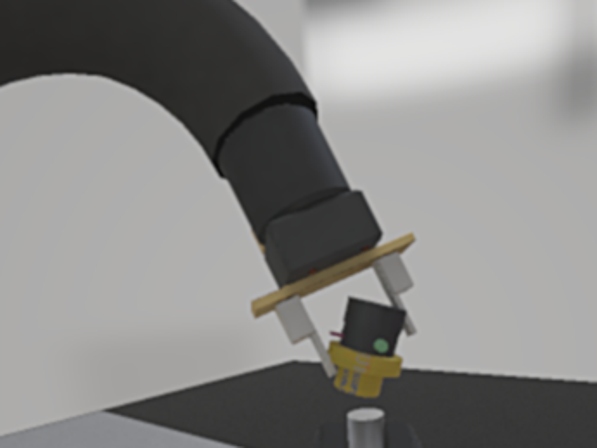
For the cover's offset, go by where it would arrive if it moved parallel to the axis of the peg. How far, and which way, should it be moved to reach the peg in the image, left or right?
4 mm right
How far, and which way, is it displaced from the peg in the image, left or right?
4 mm left
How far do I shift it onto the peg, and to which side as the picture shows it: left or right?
4 mm to the right
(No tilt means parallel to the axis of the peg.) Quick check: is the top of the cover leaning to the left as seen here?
No.
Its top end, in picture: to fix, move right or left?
left
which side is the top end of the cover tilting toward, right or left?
right
